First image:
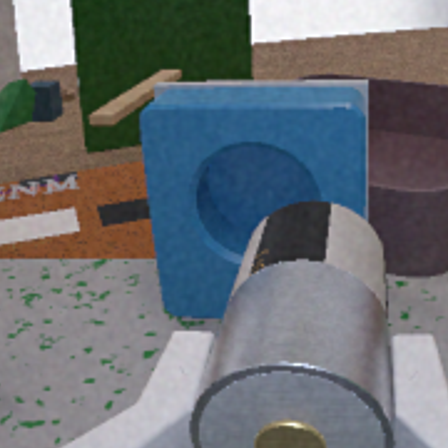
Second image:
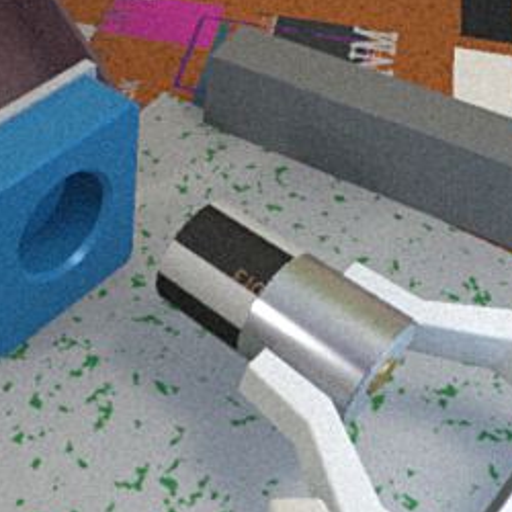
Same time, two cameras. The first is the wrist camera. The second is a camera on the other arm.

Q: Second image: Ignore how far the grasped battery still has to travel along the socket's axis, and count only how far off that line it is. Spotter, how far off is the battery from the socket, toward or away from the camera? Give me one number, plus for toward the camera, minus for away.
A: -12 mm

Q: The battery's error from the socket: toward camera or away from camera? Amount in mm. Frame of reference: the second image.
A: Away from camera, 12 mm.

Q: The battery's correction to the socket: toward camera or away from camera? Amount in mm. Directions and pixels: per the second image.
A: Toward camera, 12 mm.

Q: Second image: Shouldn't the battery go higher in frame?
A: No
